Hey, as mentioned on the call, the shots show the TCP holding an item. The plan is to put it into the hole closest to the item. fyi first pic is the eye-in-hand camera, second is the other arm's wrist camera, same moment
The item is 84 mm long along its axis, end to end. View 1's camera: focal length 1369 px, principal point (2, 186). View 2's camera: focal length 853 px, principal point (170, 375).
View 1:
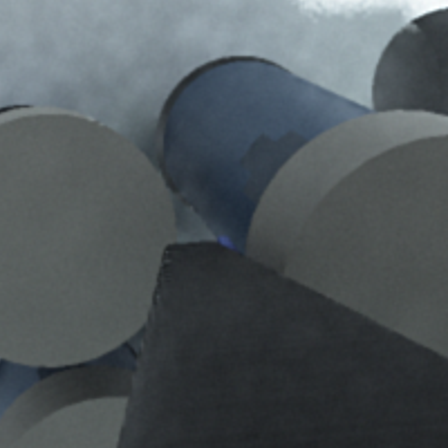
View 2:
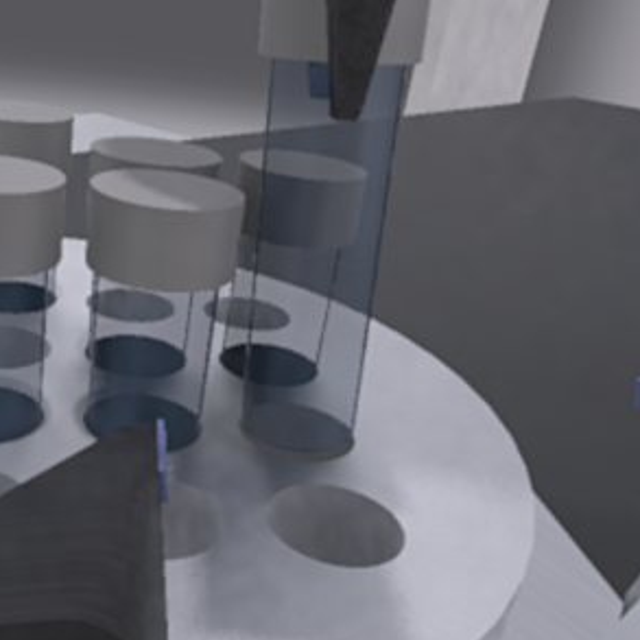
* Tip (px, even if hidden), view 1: (243, 141)
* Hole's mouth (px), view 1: (239, 140)
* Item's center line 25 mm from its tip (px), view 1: (283, 172)
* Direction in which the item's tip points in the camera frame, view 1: [-0.02, -0.18, 0.98]
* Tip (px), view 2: (296, 427)
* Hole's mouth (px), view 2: (296, 430)
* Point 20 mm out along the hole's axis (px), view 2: (314, 340)
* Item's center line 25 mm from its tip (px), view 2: (310, 309)
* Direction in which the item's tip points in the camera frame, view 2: [-0.04, 0.91, 0.40]
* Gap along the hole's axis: 0.9 mm
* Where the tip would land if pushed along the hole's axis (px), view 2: (296, 431)
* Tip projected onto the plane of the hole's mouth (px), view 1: (241, 140)
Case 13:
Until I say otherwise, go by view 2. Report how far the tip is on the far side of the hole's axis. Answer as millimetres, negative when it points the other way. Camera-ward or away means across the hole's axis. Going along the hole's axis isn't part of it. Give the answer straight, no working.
-0.3
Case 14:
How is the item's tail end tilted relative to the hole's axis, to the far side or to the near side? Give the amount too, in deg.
1.2 degrees to the far side
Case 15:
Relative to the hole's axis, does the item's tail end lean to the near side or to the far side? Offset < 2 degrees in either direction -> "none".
none
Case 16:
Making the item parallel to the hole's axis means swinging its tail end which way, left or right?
Right
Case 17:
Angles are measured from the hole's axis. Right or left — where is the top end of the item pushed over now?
It is pushed over to the left.
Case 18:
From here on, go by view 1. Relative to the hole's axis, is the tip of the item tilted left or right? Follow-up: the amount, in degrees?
1.6 degrees right
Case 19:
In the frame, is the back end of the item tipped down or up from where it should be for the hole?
down
